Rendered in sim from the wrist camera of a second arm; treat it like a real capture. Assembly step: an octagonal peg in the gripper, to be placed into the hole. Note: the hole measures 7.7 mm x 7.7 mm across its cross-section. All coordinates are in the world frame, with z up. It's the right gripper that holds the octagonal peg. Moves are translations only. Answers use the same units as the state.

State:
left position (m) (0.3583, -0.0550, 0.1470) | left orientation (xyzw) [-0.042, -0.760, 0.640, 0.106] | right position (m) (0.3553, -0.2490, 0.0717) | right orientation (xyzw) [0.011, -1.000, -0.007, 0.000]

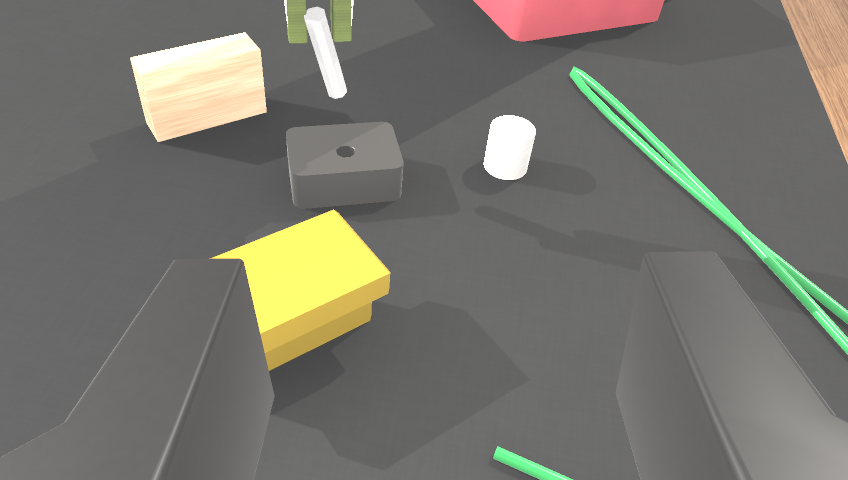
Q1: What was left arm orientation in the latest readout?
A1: [-0.042, -0.760, 0.640, 0.106]

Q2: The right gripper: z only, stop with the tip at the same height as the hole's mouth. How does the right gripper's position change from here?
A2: (0.0000, 0.0000, -0.0276)

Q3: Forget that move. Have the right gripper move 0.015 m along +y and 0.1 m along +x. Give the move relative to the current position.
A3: (0.1000, 0.0150, 0.0000)
